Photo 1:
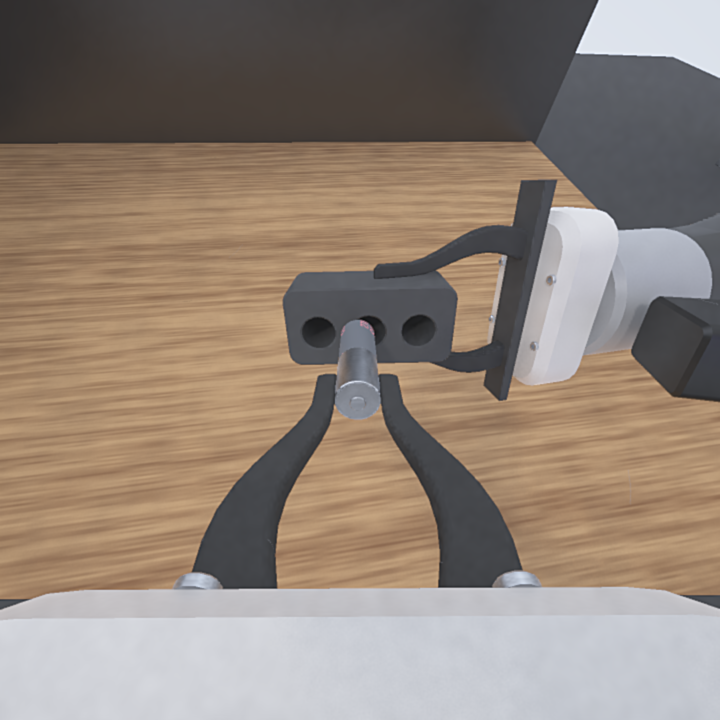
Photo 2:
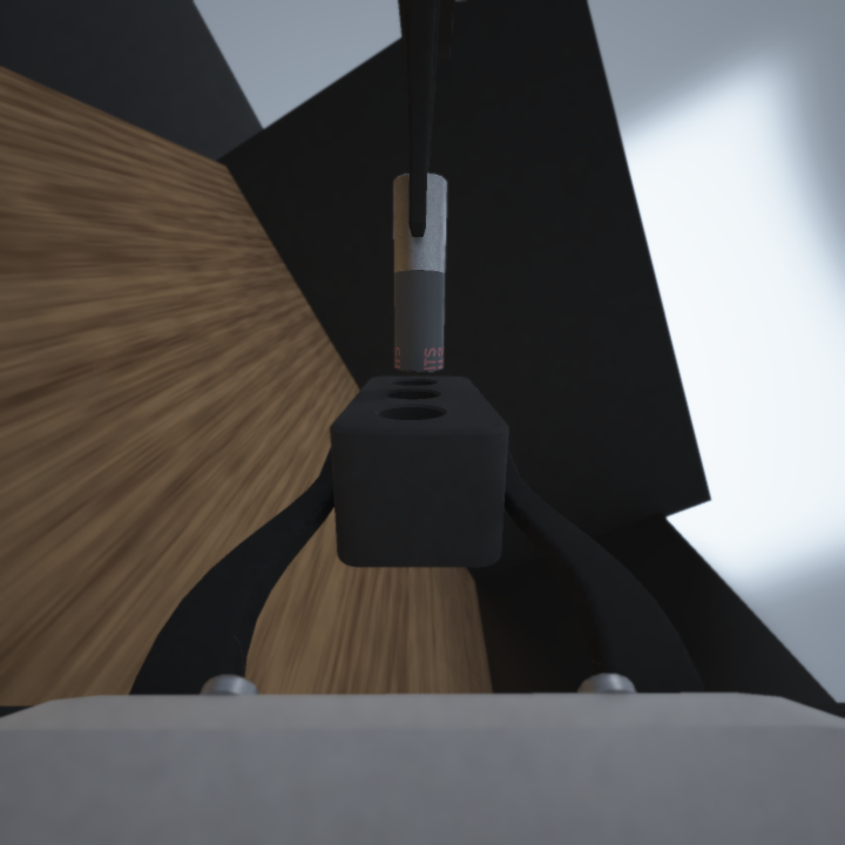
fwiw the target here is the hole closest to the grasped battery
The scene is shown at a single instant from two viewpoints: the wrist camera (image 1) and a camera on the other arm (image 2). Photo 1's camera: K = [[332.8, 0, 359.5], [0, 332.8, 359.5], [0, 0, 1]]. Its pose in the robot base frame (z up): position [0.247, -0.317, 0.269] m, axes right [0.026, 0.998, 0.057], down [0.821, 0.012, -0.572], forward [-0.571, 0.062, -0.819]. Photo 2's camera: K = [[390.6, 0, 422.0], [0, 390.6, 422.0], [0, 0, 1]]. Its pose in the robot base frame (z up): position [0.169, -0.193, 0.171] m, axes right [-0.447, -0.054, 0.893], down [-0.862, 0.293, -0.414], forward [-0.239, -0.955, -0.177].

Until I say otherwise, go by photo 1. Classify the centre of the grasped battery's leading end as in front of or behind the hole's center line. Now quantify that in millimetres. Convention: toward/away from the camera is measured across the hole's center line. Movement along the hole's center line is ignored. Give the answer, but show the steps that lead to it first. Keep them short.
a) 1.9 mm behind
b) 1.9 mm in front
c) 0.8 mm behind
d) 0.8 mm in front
Photo 1: leading end at (357, 335), hole at (368, 332)
Photo 2: leading end at (419, 369), hole at (412, 393)
Let g be the gap along the axis, d the offset away from photo 1's camera, and s the offset to the right in photo 1
s ≈ -4.9 mm
In photo 1 it looks 0.7 mm out along the axis: 0.4 g + 0.91 d + 0.04 s = 0.7
In photo 2 it looks 7.4 mm out along the axis: 0.98 g - 0.18 s = 7.4
Solving: g = 6.7 mm, d = -1.9 mm
Answer: b
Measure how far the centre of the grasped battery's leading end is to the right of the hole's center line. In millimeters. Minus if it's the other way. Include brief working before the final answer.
Leading end at (357, 335), hole at (368, 332)
Gap along the axis ≈ 6.6 mm
Pushed straight in, it lands at (357, 329)
Its miss has a component of 10.9 px to the left
Scale that way ≈ 2.2 px/mm
Offset = 10.9 / 2.2 = 5.0 mm
Answer: -5.0
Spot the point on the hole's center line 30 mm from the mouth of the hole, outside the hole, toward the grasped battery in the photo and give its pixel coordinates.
(370, 364)
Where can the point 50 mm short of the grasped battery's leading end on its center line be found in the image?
(357, 401)
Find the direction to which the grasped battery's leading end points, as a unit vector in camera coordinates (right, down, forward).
[-0.01, -0.47, 0.88]
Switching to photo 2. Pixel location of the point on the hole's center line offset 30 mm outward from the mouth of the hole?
(412, 284)
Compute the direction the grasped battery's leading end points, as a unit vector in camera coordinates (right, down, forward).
[-0.01, 0.97, 0.25]
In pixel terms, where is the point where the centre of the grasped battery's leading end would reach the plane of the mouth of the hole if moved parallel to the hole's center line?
(419, 390)
